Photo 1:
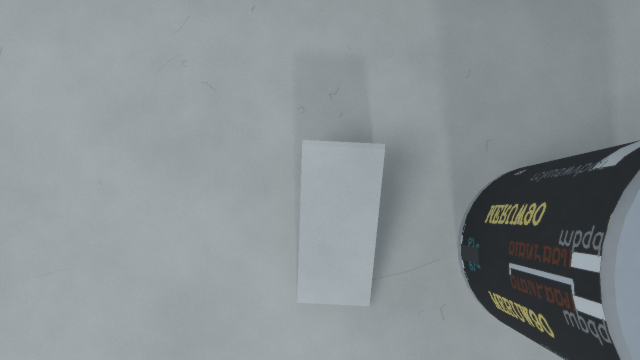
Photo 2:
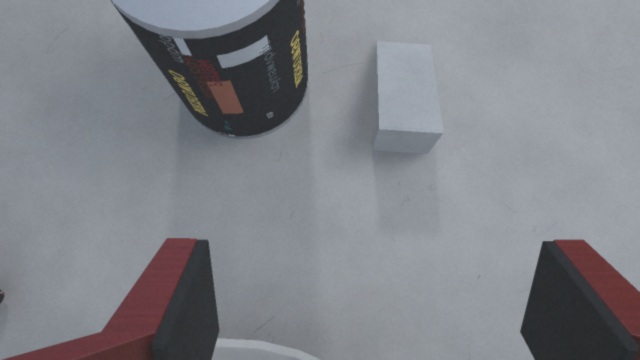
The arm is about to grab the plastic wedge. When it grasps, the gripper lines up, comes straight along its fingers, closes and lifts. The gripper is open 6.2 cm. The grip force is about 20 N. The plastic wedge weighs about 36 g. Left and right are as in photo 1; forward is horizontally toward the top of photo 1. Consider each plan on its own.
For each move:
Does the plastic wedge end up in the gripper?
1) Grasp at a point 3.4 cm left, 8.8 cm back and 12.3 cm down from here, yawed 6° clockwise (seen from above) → Yes.
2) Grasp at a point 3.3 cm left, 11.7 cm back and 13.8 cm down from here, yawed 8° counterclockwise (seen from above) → Yes.
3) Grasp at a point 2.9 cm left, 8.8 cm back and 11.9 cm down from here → Yes.
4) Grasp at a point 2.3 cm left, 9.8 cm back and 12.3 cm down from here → Yes.
